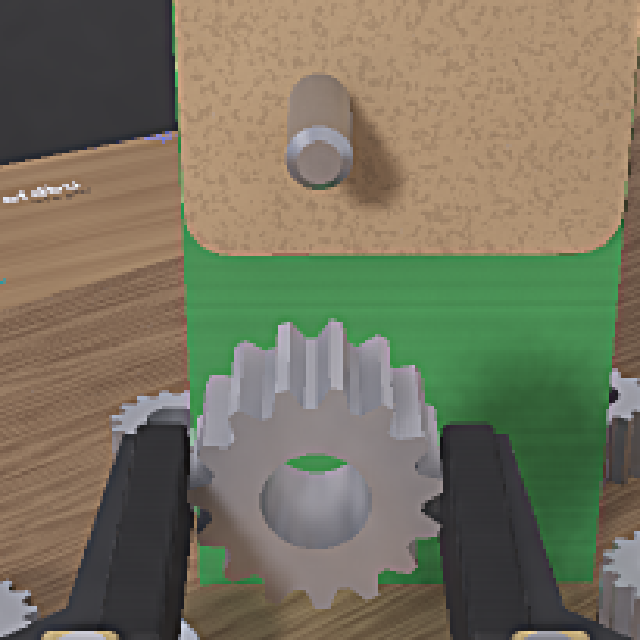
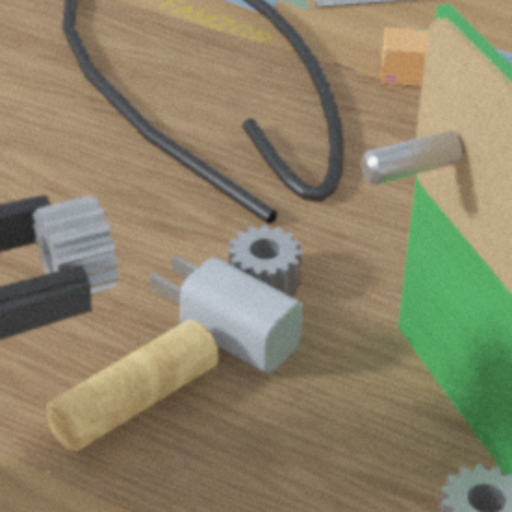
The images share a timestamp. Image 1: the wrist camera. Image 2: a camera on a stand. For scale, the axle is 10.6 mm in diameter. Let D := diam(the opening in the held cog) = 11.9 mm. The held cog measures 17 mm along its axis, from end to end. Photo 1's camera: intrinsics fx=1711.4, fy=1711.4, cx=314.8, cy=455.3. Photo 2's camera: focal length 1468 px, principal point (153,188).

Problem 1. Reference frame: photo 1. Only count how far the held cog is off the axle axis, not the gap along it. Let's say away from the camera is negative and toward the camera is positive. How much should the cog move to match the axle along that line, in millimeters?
+1.8 mm
